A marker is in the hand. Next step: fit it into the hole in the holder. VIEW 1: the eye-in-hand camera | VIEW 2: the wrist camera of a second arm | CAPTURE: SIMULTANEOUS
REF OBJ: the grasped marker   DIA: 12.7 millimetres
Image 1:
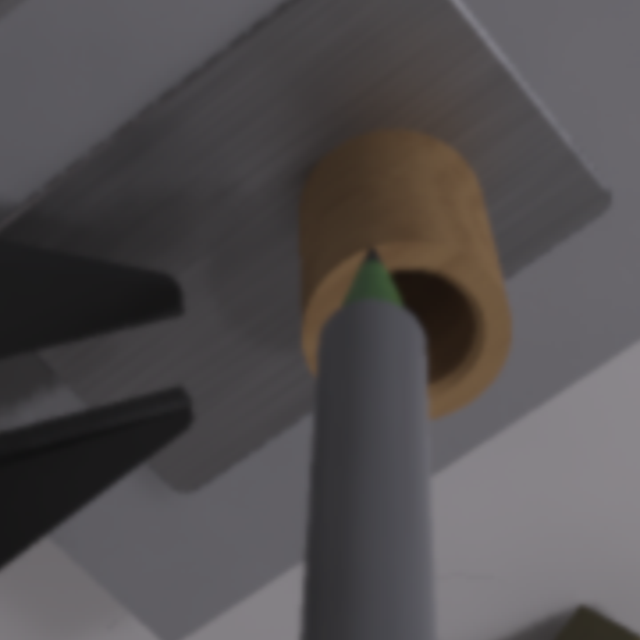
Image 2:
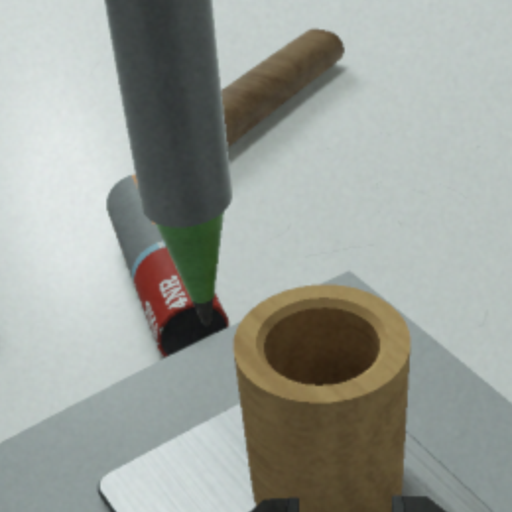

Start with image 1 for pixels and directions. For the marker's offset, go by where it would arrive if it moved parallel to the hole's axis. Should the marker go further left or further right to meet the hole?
right
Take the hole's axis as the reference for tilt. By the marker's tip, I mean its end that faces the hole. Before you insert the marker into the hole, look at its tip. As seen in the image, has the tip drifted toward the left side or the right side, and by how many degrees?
The right side, 3 degrees
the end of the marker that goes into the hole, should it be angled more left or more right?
left
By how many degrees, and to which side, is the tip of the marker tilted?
3° to the right
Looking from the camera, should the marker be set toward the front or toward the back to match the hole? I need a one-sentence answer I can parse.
It should be set toward the back.
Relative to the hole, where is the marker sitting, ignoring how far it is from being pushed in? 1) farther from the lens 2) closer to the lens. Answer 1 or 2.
2
